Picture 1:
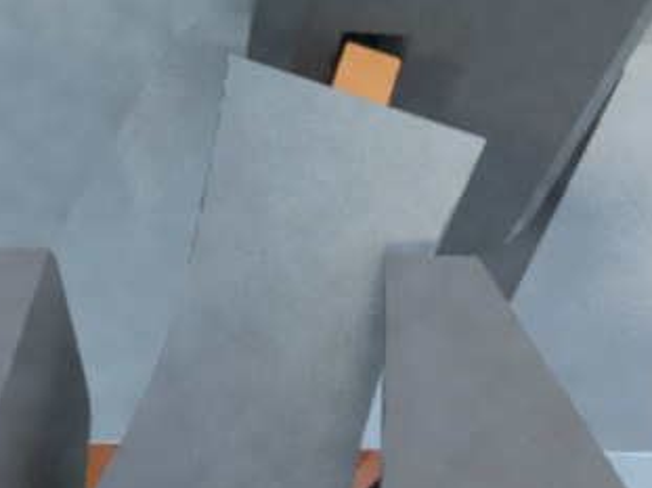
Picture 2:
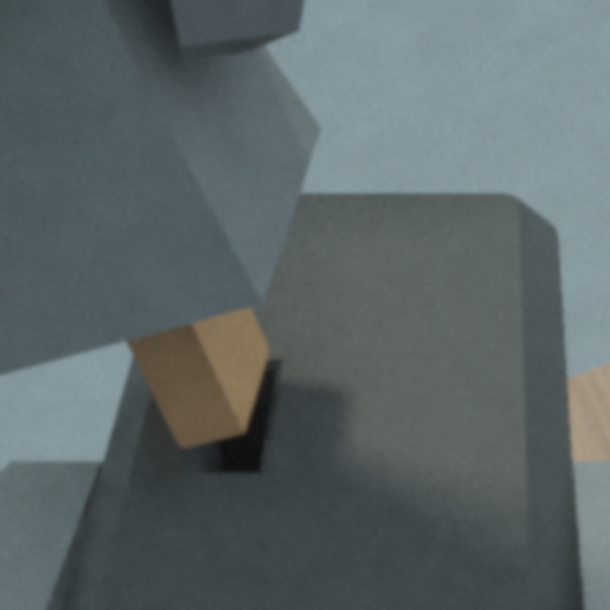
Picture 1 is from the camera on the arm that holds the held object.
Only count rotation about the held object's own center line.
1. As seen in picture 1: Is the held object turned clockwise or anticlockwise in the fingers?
clockwise
